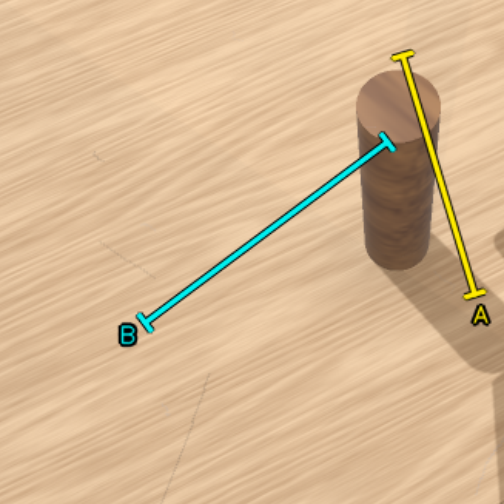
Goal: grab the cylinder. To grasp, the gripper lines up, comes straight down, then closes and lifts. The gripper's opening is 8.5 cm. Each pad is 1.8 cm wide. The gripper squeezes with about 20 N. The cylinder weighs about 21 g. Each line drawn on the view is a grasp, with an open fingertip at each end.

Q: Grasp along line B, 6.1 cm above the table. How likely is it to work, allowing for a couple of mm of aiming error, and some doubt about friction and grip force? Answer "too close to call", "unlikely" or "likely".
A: unlikely
